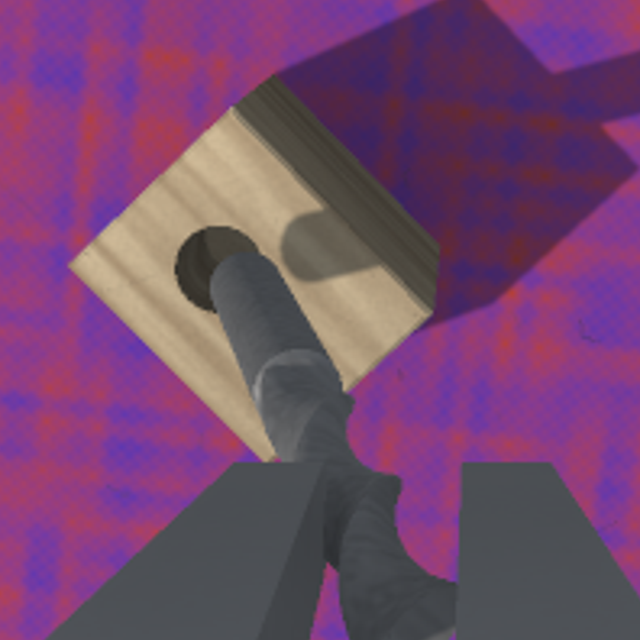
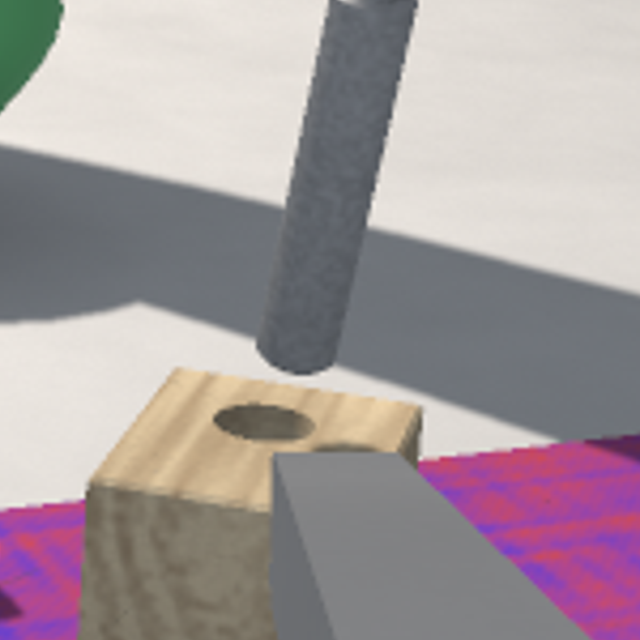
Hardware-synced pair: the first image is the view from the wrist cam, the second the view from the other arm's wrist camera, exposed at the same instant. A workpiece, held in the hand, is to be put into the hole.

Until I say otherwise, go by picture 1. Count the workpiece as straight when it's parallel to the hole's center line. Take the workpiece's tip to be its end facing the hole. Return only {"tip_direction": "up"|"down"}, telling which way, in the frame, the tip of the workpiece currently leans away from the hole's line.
{"tip_direction": "up"}

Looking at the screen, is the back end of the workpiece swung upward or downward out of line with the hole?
downward

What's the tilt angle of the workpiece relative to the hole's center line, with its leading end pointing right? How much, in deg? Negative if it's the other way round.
-14

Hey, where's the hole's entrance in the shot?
(219, 269)

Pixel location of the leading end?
(245, 285)

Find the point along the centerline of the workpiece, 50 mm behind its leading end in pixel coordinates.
(315, 427)

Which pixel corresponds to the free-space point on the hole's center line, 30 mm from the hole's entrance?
(175, 330)

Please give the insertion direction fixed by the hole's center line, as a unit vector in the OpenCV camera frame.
[0.01, -0.18, 0.98]

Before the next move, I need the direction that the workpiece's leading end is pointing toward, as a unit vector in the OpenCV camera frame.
[-0.24, -0.21, 0.95]

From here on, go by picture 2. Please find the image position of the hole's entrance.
(264, 422)

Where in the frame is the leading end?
(294, 357)

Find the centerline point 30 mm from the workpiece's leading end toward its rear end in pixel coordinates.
(353, 90)

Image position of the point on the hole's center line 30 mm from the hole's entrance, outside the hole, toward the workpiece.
(287, 136)

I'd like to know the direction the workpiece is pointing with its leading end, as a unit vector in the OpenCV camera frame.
[-0.14, 0.87, 0.47]

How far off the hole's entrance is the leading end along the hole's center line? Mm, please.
8.5 mm

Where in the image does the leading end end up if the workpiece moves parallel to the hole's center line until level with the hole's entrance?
(287, 437)

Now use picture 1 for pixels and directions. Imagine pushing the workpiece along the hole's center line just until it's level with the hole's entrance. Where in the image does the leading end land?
(255, 269)

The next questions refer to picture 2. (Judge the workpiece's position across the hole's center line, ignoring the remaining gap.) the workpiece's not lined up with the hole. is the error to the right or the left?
to the right

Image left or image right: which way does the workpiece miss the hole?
Image right

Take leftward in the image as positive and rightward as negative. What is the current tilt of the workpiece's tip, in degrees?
7°

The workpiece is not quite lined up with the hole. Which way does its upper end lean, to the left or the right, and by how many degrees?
To the right, 7°
